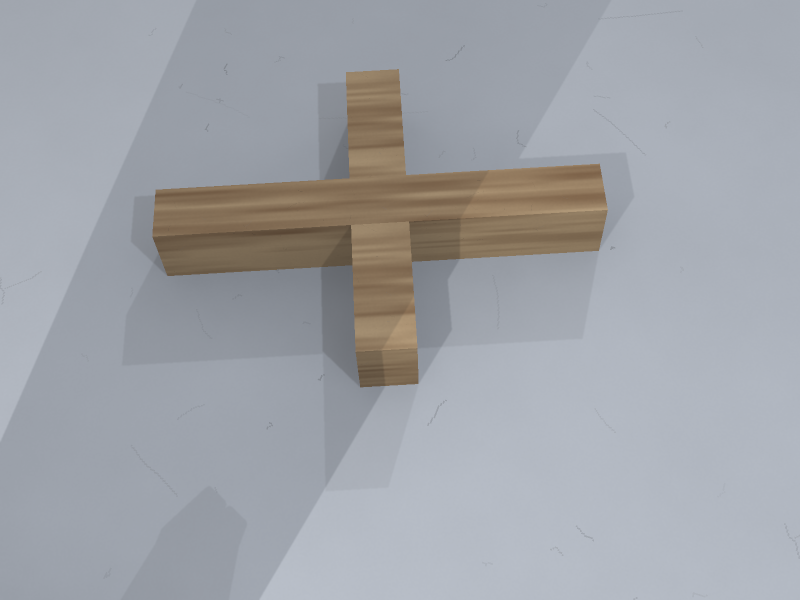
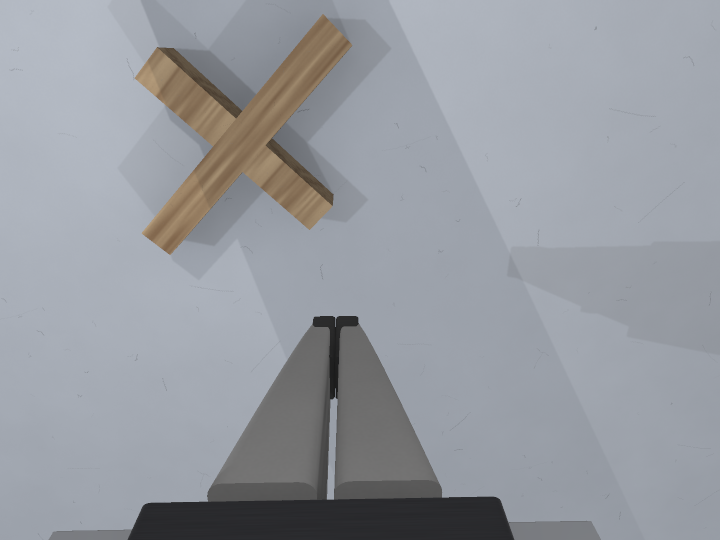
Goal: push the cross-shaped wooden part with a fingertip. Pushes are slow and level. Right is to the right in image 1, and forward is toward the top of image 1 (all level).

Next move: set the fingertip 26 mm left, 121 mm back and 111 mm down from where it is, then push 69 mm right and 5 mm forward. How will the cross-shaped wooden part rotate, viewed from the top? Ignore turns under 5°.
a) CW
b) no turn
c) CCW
c
